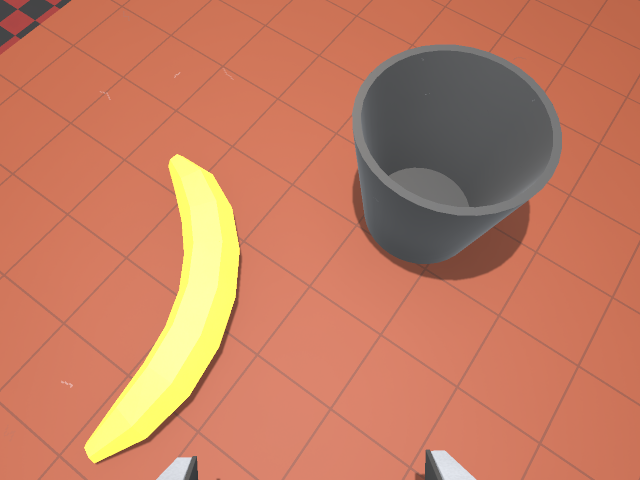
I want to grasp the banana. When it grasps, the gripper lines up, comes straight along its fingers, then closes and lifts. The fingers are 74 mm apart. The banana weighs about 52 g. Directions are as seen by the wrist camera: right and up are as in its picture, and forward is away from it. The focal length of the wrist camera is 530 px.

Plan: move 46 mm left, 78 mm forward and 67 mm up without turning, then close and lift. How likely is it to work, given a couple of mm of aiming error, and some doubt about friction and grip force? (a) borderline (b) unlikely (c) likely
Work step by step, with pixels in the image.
Open fingertips: (137, 256) and (295, 254)
Their height above the table: 13 mm
Way in: clear.
The fingers overlap it by 16 mm from their tips.
Width at the pads: 25 mm
Once gripped, the pads press on it about 5° from head-on.
Weight: about 52 g
Center of mass: (189, 291)
The pads can hold that.
Answer: c

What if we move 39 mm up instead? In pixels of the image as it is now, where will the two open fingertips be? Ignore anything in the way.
(198, 351) and (424, 347)

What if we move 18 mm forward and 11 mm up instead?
(209, 418) and (415, 413)

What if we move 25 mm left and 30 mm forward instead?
(148, 437) and (343, 432)
